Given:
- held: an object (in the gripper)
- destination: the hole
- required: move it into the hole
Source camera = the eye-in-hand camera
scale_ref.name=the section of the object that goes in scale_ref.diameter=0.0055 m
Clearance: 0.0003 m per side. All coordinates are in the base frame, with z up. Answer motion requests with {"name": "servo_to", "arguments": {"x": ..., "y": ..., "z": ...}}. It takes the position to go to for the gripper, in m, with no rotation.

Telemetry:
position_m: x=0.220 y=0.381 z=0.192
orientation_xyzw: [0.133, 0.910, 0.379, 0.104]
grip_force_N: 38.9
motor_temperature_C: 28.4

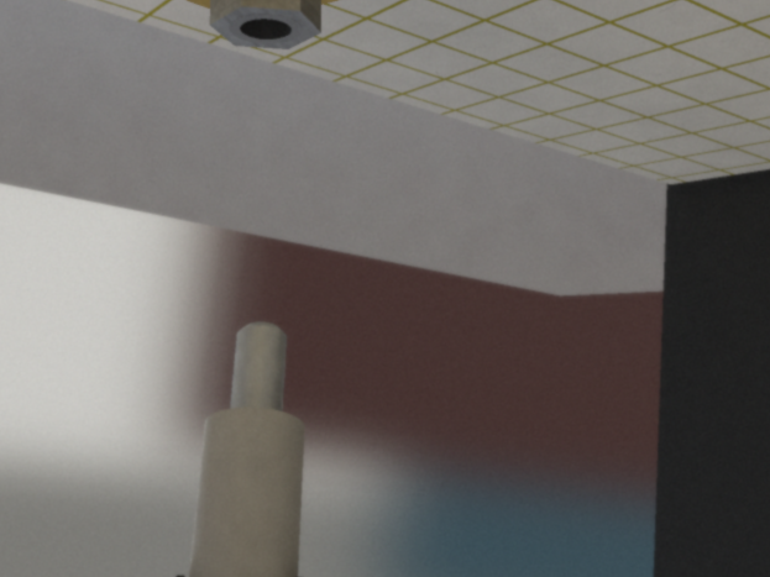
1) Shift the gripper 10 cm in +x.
{"name": "servo_to", "arguments": {"x": 0.320, "y": 0.381, "z": 0.192}}
